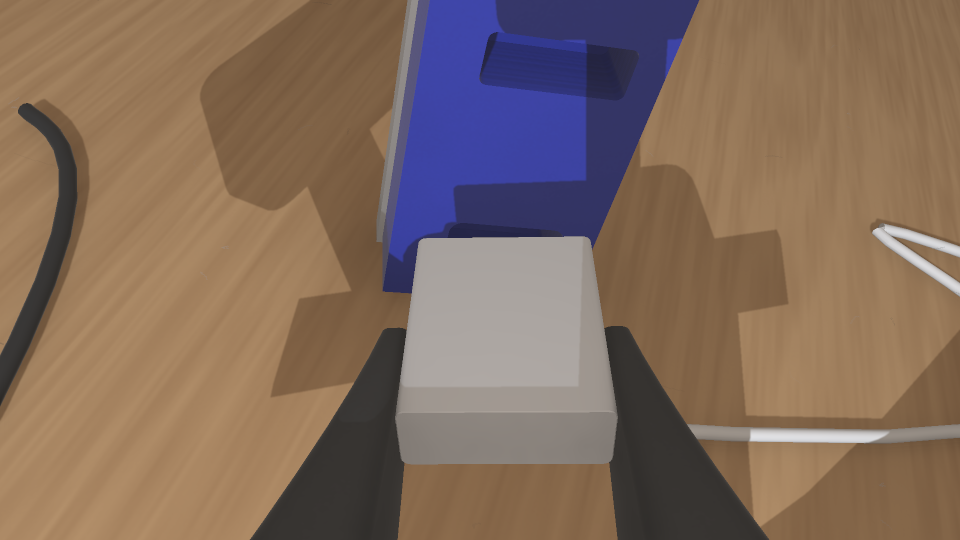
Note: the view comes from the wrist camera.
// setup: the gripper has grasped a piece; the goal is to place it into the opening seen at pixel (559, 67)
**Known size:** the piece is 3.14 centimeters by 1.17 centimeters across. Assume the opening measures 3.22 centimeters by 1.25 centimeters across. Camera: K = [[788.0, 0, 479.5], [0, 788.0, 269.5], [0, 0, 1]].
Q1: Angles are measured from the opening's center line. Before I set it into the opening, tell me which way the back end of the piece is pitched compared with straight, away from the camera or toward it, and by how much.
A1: Toward the camera by 10°
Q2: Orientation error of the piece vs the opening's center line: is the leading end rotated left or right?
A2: right
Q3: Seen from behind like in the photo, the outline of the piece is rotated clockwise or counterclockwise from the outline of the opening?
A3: counterclockwise
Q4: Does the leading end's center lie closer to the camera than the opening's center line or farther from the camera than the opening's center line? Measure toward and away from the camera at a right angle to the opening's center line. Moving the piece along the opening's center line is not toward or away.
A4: farther
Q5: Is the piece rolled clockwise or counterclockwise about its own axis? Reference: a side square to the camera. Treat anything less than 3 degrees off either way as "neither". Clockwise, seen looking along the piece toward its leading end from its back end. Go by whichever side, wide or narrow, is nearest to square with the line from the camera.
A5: neither
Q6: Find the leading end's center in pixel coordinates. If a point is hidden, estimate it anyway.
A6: (504, 262)
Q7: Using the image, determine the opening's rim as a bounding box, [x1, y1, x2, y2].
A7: [477, 30, 641, 101]
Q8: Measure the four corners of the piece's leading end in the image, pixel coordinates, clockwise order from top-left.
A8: (417, 237), (591, 235), (587, 286), (422, 287)
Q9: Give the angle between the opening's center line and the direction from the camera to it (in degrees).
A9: 35 degrees
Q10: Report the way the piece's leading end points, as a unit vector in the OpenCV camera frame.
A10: [0.02, -0.62, 0.78]
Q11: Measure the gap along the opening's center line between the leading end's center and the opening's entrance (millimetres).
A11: 40.6 mm
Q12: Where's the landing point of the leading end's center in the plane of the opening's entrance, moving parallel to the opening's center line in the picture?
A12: (484, 127)
